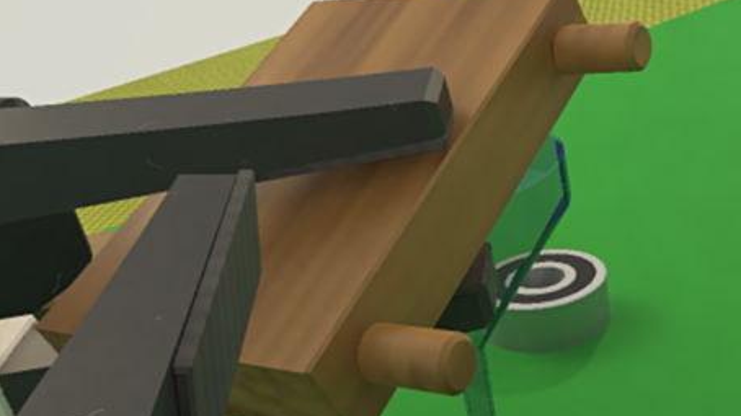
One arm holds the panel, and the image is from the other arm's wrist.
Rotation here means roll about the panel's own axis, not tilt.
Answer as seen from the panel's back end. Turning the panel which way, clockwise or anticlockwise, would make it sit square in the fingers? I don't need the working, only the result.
Anticlockwise
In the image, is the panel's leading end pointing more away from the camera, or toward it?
Toward
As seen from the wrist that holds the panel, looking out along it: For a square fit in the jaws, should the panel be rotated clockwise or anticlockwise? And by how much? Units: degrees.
16° anticlockwise
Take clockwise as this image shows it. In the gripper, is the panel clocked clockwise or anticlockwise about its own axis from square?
Anticlockwise
